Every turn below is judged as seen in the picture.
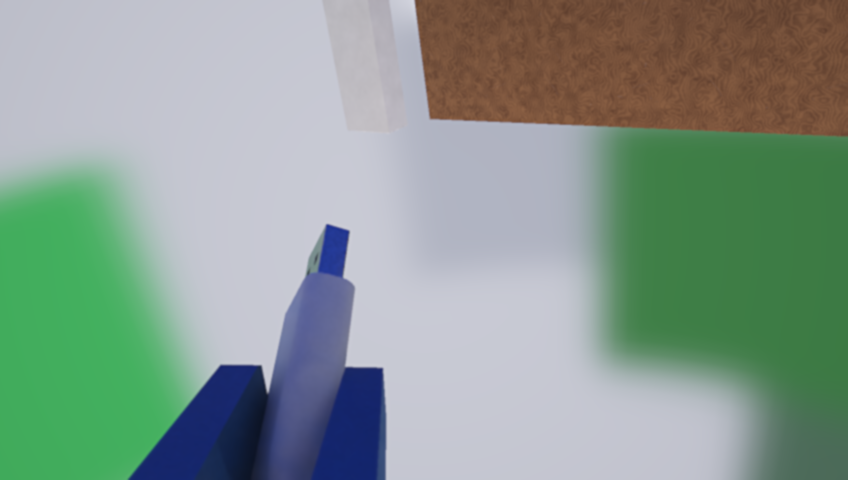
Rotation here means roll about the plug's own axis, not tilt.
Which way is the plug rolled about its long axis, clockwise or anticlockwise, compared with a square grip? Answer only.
Clockwise
